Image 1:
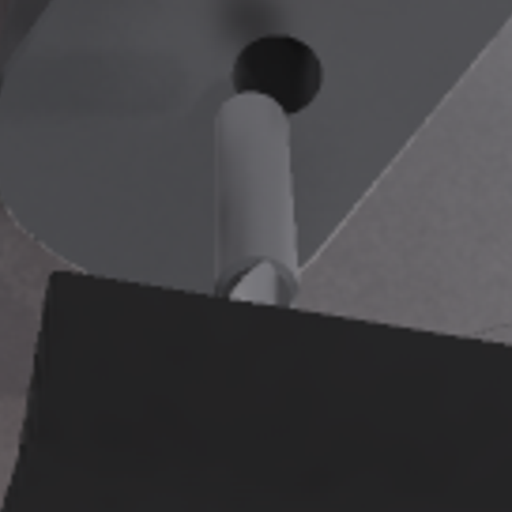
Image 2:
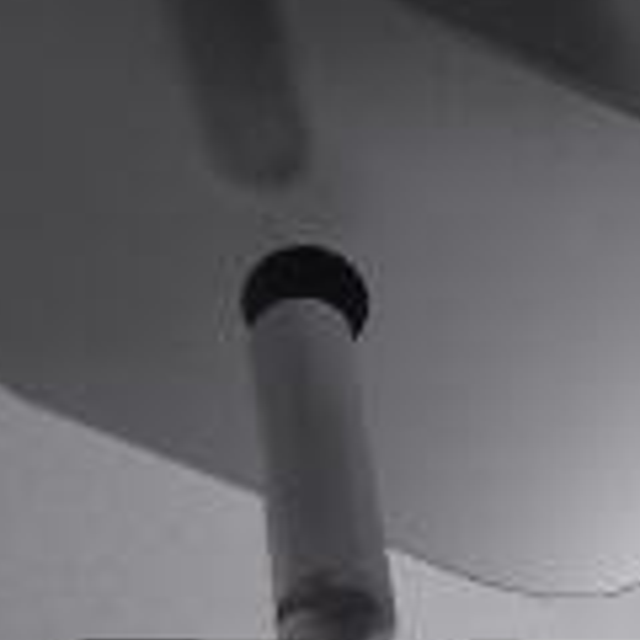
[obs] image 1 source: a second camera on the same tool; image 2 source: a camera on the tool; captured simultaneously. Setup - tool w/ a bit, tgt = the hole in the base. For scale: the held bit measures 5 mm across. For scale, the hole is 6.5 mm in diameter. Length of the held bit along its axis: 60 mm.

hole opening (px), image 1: [277, 76]
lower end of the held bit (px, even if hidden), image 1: [250, 123]
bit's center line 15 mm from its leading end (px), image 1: [253, 214]
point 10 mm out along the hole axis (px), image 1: [278, 140]
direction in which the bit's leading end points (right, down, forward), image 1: [-0.02, -0.41, 0.91]
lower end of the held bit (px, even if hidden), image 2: [299, 340]
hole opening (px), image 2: [305, 303]
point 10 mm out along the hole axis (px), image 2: [299, 393]
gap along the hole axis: 8 mm
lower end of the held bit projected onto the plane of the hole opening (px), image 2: [304, 269]
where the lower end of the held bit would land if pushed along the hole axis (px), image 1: [251, 71]
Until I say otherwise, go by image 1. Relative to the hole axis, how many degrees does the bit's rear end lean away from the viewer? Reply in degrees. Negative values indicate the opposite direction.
-5
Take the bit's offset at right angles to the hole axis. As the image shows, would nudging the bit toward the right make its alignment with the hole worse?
No
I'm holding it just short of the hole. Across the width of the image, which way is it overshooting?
To the left.
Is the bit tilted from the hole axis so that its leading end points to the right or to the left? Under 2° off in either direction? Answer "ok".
ok
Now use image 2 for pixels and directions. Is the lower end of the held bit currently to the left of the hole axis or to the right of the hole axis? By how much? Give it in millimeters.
0 mm
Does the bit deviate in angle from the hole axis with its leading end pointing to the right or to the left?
left
